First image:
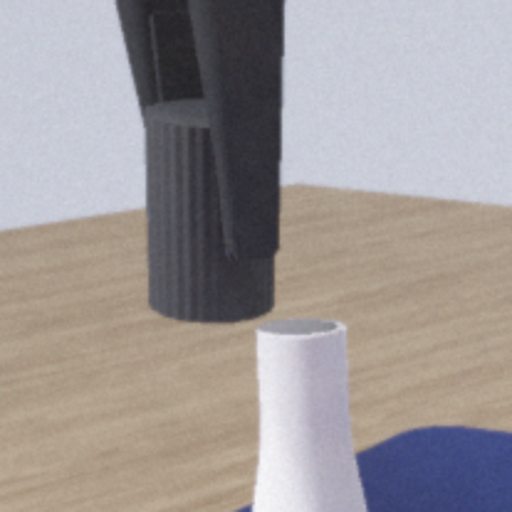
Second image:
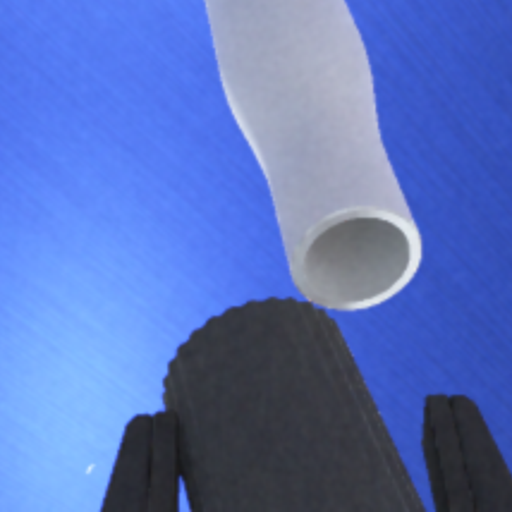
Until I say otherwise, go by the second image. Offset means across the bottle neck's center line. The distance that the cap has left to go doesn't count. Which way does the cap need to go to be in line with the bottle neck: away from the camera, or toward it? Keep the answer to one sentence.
It needs to go toward the camera.
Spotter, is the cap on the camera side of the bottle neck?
No
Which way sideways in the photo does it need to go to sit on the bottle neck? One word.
right
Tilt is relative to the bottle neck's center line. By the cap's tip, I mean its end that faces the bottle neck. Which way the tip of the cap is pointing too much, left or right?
It points too much to the left.
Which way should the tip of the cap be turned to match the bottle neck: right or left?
Right
